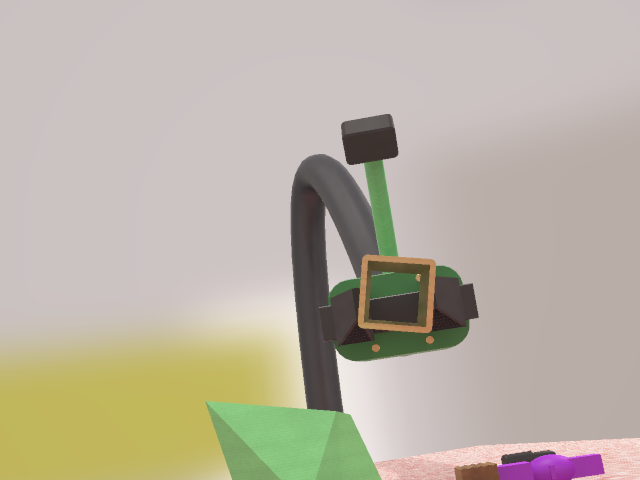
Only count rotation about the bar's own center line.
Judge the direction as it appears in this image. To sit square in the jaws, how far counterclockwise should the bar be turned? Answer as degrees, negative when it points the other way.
13
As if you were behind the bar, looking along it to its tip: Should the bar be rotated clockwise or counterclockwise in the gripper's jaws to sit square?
Clockwise
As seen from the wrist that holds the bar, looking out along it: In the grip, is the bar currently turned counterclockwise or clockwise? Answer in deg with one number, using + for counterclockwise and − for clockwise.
13
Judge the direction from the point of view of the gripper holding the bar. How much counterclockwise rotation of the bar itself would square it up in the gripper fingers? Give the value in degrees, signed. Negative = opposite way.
-13
